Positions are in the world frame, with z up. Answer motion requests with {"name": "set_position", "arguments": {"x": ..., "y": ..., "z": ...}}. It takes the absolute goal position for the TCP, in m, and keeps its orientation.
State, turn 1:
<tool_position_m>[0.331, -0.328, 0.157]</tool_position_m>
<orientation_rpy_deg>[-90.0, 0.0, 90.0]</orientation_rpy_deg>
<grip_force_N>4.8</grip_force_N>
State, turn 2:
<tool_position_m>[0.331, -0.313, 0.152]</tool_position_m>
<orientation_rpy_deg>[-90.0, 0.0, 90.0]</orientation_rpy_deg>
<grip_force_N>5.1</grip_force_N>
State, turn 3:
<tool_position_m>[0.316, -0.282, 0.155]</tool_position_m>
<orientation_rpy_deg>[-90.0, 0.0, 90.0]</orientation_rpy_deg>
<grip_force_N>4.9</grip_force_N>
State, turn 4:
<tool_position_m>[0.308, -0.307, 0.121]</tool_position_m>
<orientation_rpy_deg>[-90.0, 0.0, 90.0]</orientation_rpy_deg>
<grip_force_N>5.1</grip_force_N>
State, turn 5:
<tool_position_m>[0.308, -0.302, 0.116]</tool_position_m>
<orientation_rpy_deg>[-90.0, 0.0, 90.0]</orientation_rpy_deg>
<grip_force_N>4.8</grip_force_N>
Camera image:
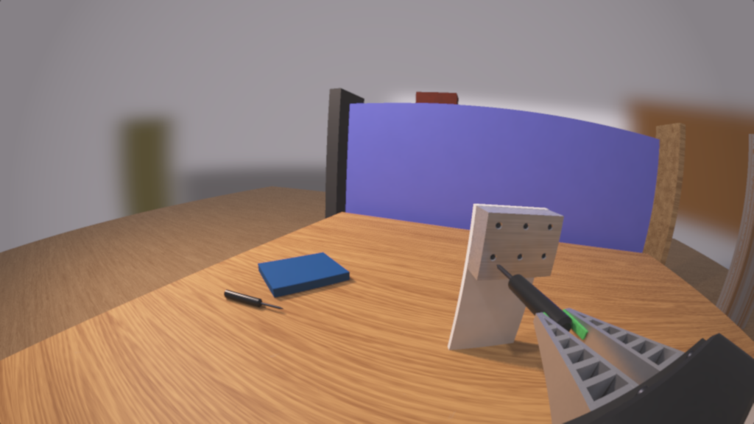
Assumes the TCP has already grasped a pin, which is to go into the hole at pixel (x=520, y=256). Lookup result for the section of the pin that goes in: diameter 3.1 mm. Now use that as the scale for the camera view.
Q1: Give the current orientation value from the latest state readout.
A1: [-90.0, 0.0, 90.0]
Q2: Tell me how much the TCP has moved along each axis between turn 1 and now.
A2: [-0.023, 0.026, -0.041]
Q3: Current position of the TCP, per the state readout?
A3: [0.308, -0.302, 0.116]
